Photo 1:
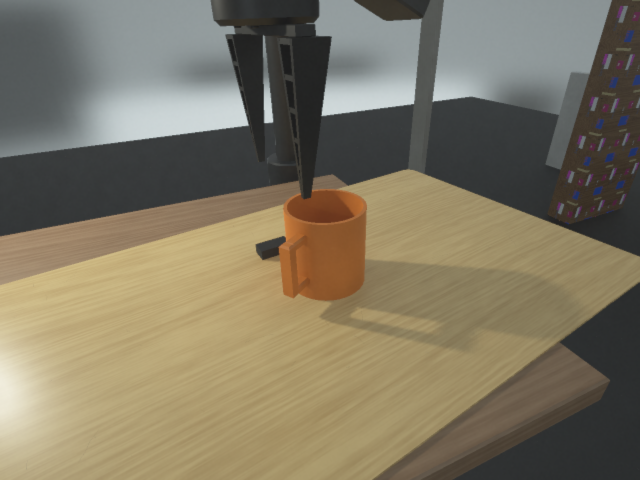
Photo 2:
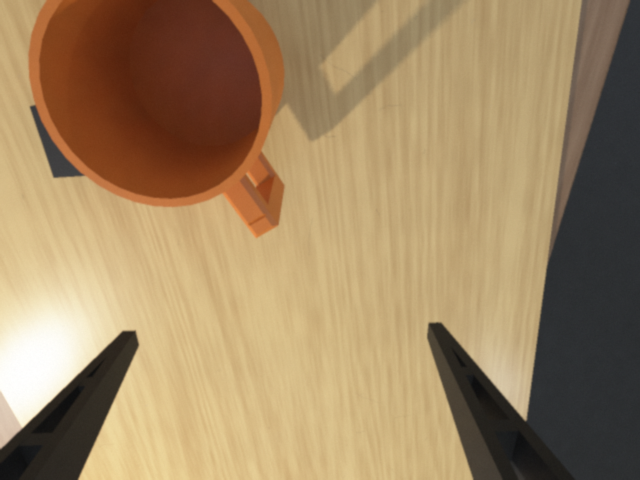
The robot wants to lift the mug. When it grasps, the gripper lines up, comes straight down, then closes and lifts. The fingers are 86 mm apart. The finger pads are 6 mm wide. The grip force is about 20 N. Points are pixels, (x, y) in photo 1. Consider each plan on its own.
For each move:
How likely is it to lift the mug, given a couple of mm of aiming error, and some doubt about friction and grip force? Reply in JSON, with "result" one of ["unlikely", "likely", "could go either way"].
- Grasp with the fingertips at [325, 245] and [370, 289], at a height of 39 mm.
{"result": "likely"}
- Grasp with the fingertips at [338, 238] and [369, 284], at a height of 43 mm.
{"result": "likely"}
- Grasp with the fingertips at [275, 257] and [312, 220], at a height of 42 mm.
{"result": "unlikely"}
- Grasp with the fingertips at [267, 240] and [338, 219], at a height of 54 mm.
{"result": "unlikely"}
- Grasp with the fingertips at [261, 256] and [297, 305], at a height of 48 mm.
{"result": "unlikely"}
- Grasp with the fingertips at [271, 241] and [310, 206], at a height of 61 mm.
{"result": "unlikely"}
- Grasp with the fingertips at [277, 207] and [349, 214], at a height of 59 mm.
{"result": "unlikely"}
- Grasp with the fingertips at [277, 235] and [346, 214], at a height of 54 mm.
{"result": "could go either way"}
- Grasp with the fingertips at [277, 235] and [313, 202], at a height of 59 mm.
{"result": "unlikely"}
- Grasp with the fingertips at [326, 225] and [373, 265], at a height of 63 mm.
{"result": "likely"}
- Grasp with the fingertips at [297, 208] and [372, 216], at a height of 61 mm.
{"result": "unlikely"}
